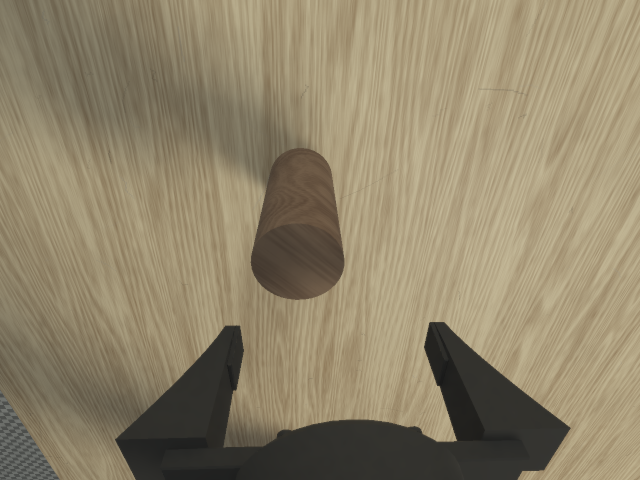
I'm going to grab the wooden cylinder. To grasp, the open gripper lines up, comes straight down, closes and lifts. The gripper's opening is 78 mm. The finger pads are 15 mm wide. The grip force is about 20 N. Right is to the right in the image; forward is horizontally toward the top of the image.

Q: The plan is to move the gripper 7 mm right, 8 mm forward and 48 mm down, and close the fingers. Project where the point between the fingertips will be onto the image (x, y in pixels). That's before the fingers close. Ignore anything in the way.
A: [343, 255]

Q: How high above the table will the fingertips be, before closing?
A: 58 mm

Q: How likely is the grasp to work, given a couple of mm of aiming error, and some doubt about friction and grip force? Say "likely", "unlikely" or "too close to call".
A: unlikely

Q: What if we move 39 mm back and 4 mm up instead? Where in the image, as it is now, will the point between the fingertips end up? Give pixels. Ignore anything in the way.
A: [333, 402]

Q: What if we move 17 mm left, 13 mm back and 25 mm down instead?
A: [296, 318]
